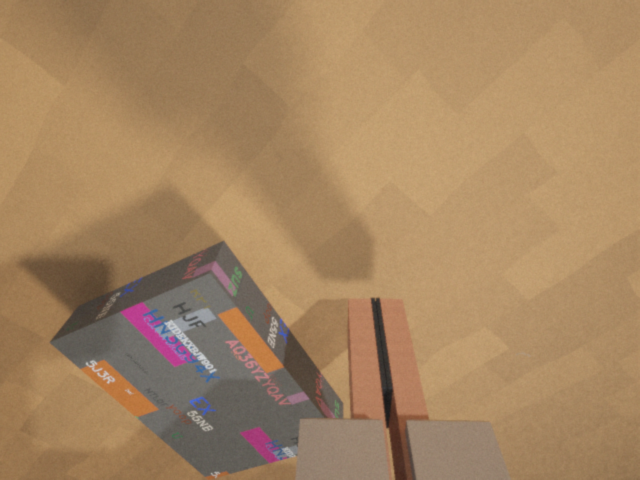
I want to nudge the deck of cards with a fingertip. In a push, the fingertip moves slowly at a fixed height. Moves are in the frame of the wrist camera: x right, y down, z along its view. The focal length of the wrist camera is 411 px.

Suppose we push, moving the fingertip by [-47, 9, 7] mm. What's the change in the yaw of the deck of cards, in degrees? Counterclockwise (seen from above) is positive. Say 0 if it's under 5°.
19
